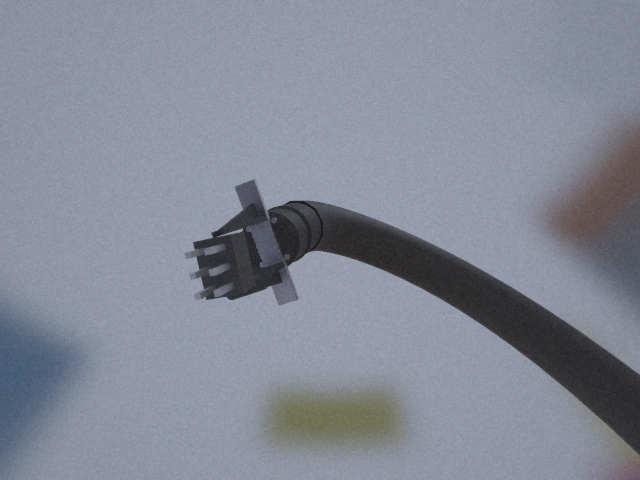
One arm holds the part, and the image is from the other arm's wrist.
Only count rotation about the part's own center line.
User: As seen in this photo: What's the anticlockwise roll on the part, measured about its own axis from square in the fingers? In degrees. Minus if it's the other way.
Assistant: -7
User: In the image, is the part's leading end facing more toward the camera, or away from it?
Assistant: toward
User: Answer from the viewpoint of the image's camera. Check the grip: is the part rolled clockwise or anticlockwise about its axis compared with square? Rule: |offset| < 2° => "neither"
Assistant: clockwise
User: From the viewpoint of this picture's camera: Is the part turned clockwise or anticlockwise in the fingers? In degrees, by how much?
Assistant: clockwise, 7°
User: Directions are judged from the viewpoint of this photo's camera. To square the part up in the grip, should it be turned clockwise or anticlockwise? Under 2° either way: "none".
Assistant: anticlockwise
